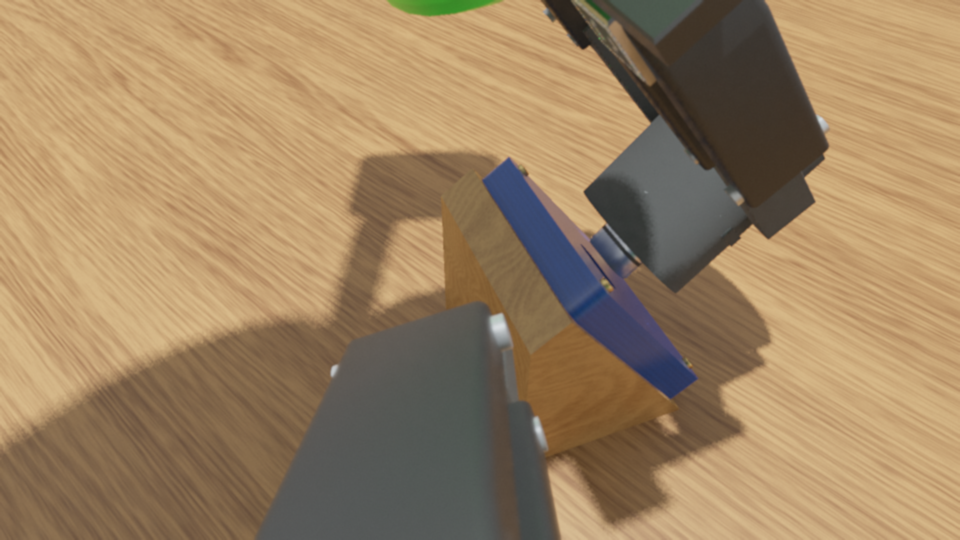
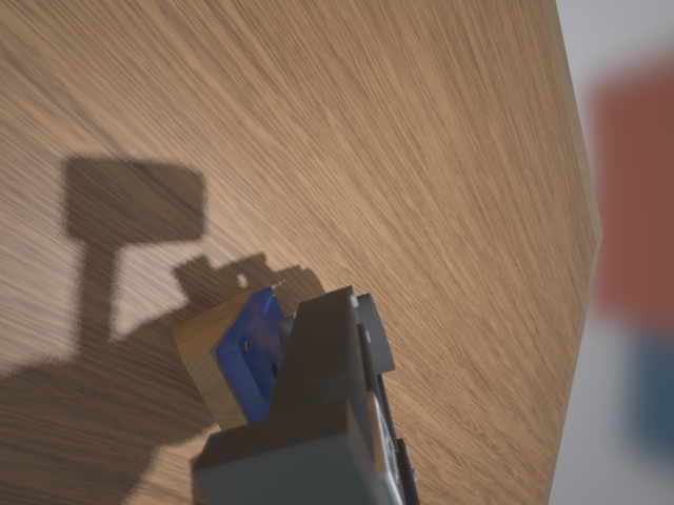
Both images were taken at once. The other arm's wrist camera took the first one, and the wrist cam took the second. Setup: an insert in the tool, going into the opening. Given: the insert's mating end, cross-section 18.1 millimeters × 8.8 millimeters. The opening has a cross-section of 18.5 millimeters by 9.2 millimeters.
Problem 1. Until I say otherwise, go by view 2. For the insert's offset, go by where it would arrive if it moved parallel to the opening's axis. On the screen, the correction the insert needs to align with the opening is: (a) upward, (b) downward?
(b) downward
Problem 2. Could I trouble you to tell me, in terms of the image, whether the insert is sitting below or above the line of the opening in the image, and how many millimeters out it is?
Above, 9.3 mm
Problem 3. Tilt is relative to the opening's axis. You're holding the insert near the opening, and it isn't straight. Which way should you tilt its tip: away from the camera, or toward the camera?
toward
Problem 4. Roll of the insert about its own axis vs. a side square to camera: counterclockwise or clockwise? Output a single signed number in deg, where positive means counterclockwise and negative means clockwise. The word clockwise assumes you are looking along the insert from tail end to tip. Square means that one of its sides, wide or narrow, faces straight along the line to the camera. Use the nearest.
+34
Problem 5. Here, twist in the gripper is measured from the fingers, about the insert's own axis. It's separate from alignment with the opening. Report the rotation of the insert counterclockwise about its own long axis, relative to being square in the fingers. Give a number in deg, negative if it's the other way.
0
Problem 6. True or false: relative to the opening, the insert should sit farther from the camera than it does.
False
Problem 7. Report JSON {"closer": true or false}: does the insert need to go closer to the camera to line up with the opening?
{"closer": true}
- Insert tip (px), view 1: (606, 259)
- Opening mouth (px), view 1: (597, 265)
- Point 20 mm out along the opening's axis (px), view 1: (652, 222)
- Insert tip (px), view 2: (281, 358)
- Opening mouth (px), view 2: (278, 377)
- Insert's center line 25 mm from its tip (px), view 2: (321, 348)
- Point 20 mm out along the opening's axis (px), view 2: (312, 367)
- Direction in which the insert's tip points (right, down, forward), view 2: [-0.94, 0.31, 0.16]
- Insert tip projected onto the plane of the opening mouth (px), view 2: (277, 360)
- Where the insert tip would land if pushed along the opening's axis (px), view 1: (599, 264)
